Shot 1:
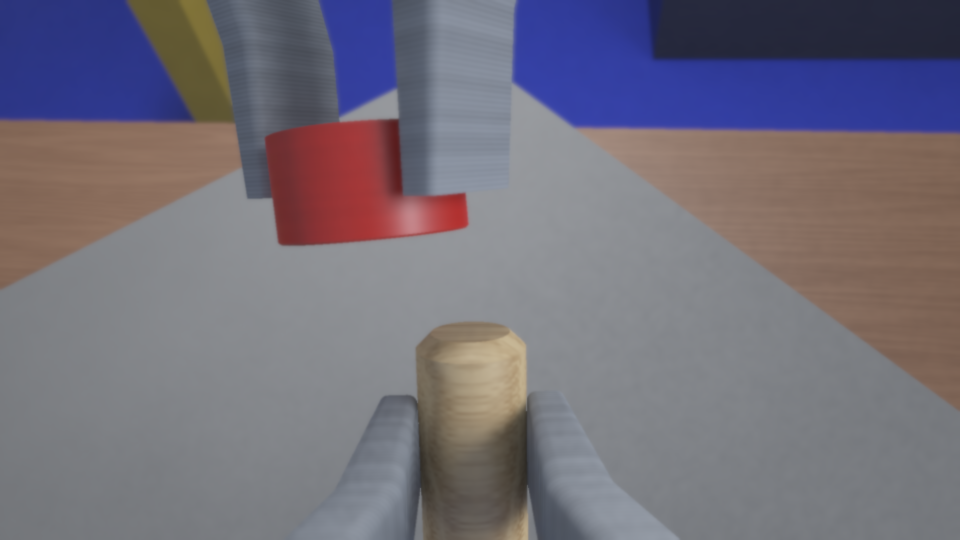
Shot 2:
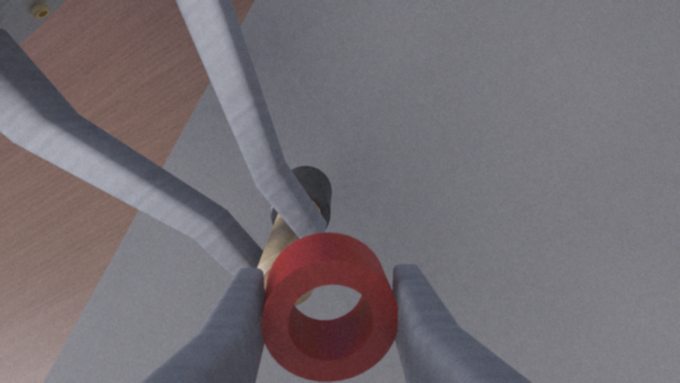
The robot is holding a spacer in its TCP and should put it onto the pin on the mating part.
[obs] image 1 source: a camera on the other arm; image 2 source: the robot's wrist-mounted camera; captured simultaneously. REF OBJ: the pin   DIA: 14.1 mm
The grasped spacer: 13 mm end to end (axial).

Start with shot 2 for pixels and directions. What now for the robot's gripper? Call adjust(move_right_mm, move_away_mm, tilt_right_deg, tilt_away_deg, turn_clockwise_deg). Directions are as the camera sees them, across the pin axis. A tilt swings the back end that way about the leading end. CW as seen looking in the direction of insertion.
adjust(-9.0, 7.5, -5, 1, 0)
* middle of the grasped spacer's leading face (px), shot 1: [375, 235]
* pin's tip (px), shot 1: [470, 331]
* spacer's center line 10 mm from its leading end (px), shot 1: [367, 155]
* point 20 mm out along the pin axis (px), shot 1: [466, 171]
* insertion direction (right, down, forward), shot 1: [0.02, 0.99, 0.17]
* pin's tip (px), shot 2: [284, 284]
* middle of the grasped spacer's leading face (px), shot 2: [326, 287]
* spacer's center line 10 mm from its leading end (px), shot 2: [330, 315]
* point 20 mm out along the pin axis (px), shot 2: [271, 337]
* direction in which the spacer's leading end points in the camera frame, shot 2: [-0.09, -0.28, 0.96]
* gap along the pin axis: 12 mm
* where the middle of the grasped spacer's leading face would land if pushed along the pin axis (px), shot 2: [327, 260]
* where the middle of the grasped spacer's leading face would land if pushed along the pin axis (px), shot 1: [380, 330]
